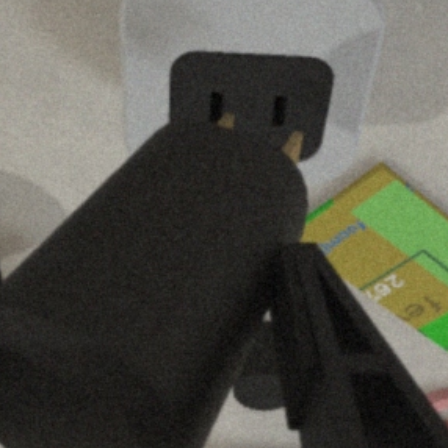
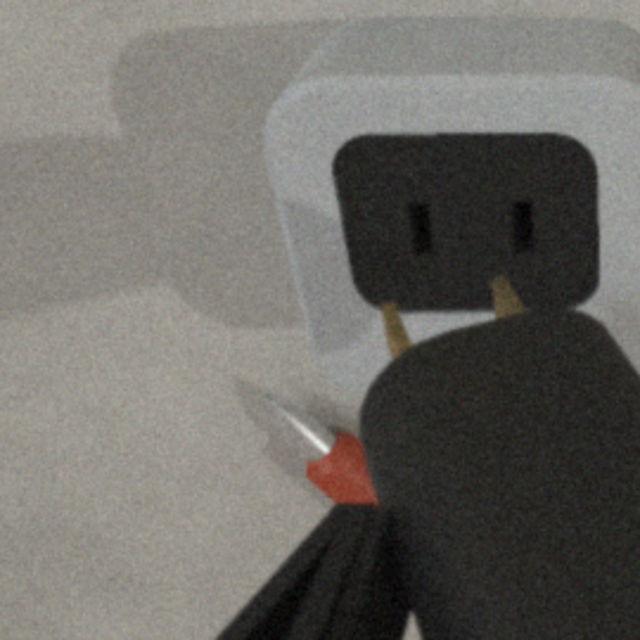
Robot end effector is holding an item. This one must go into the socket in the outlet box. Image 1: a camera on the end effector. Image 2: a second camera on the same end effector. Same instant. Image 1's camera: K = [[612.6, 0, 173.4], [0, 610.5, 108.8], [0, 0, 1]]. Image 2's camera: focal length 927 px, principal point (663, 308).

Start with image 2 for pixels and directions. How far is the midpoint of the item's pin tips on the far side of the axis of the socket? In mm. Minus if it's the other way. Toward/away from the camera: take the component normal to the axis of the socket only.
4
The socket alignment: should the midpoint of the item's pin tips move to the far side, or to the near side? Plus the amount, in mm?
Near side, 4 mm
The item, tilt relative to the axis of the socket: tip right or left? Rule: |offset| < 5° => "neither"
Left
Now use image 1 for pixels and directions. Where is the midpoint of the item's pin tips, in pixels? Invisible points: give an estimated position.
(262, 136)
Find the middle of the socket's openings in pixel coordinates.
(247, 109)
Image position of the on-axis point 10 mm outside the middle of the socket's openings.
(249, 138)
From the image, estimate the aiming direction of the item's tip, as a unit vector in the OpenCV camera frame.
[0.44, -0.43, 0.79]
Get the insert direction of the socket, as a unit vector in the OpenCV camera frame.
[0.07, -0.54, 0.84]
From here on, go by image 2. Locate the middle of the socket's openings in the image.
(472, 228)
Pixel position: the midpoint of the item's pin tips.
(445, 310)
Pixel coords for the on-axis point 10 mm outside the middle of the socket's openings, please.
(462, 269)
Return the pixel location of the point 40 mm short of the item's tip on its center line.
(576, 571)
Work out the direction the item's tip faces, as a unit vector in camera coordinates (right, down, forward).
[-0.44, -0.55, 0.71]
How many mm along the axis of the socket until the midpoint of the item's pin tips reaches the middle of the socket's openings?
14 mm
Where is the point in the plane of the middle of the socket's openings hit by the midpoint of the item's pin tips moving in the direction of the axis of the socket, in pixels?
(459, 251)
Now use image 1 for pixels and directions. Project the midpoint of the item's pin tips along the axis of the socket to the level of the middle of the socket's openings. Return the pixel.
(258, 96)
